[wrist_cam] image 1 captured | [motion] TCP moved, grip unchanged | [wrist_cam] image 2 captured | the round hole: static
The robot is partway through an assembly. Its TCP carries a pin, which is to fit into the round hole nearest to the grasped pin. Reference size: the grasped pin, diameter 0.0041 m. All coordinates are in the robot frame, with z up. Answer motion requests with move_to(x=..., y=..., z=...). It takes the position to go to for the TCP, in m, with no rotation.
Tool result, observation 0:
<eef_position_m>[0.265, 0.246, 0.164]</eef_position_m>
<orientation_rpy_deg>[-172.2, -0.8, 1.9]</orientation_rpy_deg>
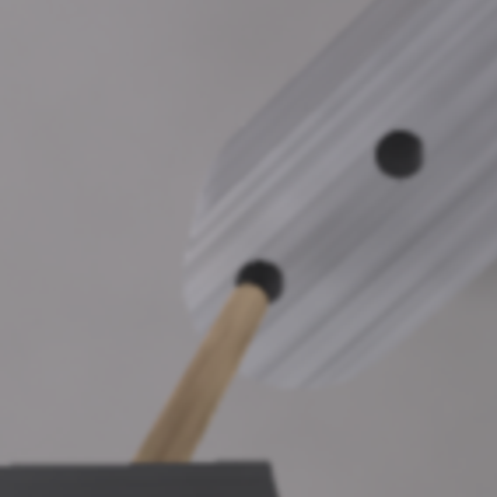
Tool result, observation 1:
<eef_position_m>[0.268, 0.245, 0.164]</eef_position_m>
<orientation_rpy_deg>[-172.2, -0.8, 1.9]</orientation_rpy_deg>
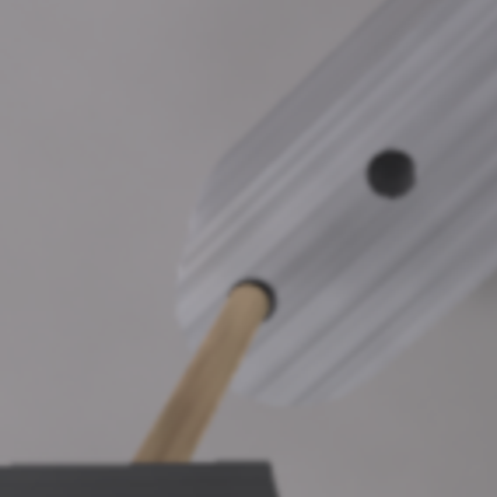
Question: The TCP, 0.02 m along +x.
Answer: move_to(x=0.288, y=0.245, z=0.164)

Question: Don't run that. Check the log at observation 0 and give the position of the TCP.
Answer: [0.265, 0.246, 0.164]
